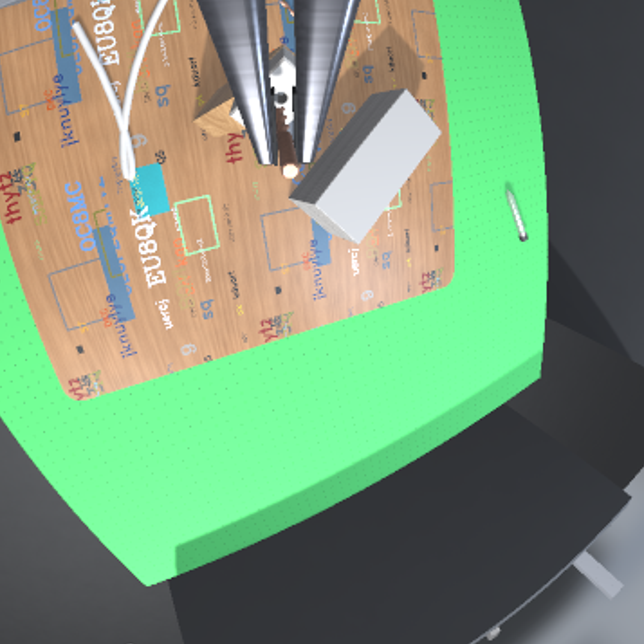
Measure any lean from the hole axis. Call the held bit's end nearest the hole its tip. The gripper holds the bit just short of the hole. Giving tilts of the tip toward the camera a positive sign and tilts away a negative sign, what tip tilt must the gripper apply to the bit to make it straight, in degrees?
+2°

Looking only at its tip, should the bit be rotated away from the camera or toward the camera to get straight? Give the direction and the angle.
Toward the camera, 2°

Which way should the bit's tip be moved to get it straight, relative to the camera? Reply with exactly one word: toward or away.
toward

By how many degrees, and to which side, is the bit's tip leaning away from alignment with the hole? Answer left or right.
2 degrees, left

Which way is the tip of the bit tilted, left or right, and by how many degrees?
Left, 2 degrees
